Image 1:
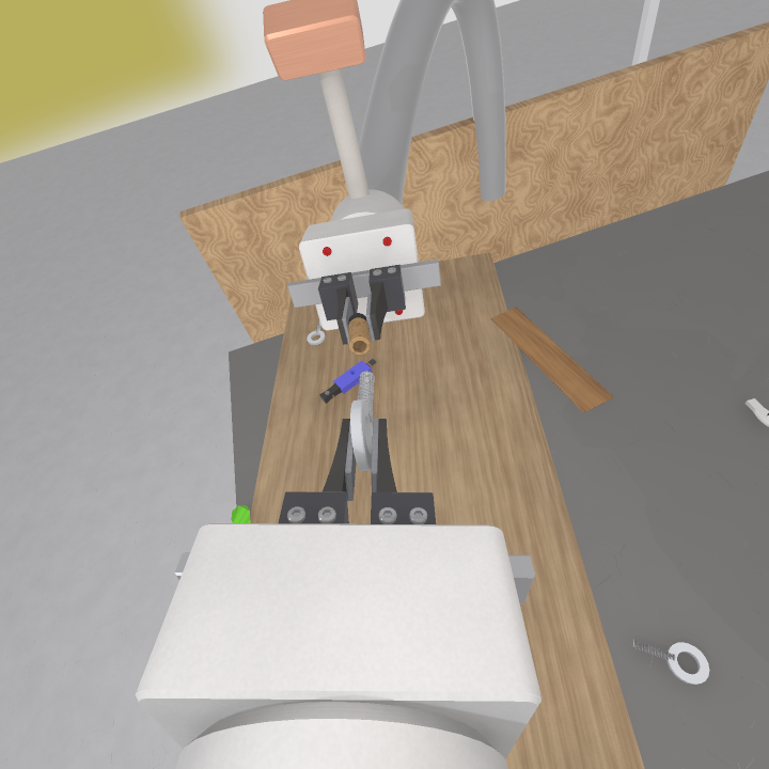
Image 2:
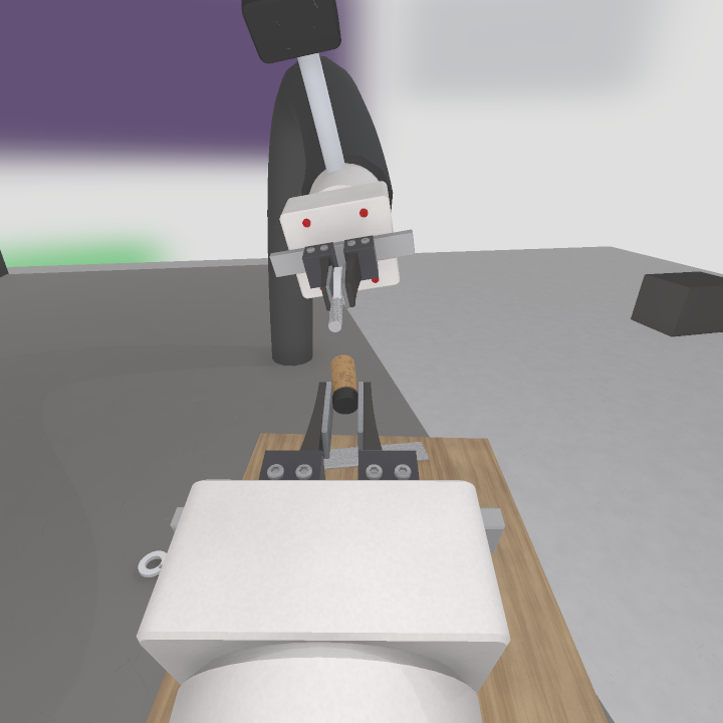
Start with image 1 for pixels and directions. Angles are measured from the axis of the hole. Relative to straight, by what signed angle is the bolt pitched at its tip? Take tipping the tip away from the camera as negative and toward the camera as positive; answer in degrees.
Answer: +2°
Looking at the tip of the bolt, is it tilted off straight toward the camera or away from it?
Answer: Toward
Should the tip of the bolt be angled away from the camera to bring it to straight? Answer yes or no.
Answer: yes
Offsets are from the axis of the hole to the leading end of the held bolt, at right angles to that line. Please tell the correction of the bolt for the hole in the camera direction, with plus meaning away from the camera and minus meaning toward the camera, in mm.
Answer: +1 mm
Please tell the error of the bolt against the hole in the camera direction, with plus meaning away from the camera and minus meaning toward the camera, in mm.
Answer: -1 mm
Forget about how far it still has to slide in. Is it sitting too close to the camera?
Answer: Yes
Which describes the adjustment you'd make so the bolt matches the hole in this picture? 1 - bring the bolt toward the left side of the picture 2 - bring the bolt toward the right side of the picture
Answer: 1
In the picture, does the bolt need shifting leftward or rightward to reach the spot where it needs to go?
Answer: It needs shifting leftward.
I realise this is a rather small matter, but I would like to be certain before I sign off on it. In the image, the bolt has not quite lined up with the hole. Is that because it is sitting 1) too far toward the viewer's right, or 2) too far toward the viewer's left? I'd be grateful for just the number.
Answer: 1
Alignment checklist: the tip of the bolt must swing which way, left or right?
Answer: left
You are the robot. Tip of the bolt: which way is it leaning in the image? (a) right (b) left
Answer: a
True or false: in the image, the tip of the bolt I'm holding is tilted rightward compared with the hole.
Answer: True
